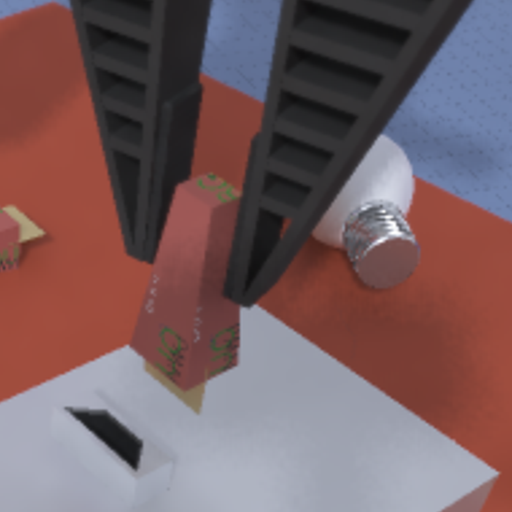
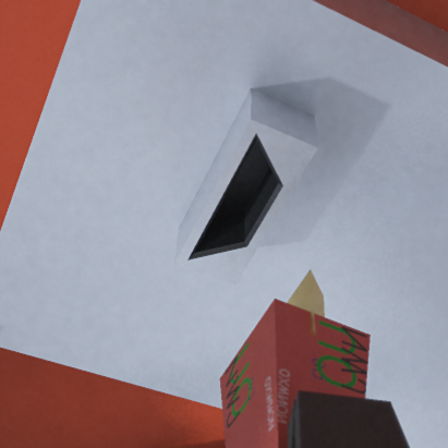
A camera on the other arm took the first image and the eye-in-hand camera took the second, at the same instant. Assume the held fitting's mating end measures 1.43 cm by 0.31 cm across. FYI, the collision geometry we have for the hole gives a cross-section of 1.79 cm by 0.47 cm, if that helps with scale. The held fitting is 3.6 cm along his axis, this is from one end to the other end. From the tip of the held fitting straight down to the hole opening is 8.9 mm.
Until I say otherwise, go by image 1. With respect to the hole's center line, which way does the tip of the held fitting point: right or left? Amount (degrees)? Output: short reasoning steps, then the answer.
Tip at [178, 389]
30 mm back along its center line: [204, 229]
If it were straight, that would be at [208, 227]
The difference has a component of 4.0 px left
At about 6.96 px/mm, that's 4.0 / 6.96 = 0.6 mm
Its rear end leans asin(0.6 / 30) = 1° that way, so its tip points right
=> right, 1 deg
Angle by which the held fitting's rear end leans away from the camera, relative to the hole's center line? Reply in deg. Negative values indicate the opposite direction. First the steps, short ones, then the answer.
Tip at [178, 389]
30 mm back along its center line: [204, 229]
If it were straight, that would be at [208, 227]
The difference has a component of 2.8 px toward the camera
At about 3.68 px/mm, that's 2.8 / 3.68 = 0.8 mm
Its rear end leans asin(0.8 / 30) = 2° that way, so its tip points away from the camera
=> -2
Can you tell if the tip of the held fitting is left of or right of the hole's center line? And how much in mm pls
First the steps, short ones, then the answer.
Tip at [178, 389], hole at [111, 432]
Gap along the axis ≈ 8.9 mm
Pushed straight in, it lands at [170, 429]
Its miss has a component of 57.5 px right
Scale that way ≈ 5.84 px/mm
Offset = 57.5 / 5.84 = 9.8 mm
=> right, 9.8 mm
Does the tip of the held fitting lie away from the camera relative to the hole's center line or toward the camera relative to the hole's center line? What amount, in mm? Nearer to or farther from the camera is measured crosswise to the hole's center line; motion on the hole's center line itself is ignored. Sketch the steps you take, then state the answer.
Image 1: tip at [178, 389], hole at [111, 432]
Image 2: tip at [293, 313], hole at [242, 208]
Let g be the gap along the axis, d the offset away from image 1's camera, and s the offset to the right in image 1
s ≈ 9.8 mm
In image 1 it looks 8.4 mm out along the axis: 0.75 g + 0.66 d - 0.02 s = 8.4
In image 2 it looks 6.2 mm across the axis (right is positive): 0.94 d + 0.34 s = 6.2
Solving: g = 8.8 mm, d = 3.1 mm
=> away, 3.1 mm
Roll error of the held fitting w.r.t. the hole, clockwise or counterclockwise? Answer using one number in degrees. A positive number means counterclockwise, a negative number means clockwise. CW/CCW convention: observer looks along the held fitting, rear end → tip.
-1
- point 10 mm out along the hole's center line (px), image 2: [241, 264]
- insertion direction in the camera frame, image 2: [-0.07, -0.64, 0.76]
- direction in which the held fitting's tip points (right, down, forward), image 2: [-0.04, -0.64, 0.77]
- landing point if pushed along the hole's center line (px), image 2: [291, 263]
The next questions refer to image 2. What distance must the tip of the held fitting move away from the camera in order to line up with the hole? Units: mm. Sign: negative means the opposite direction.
-8.5
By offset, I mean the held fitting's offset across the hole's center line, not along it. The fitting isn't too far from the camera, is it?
Yes, it is.
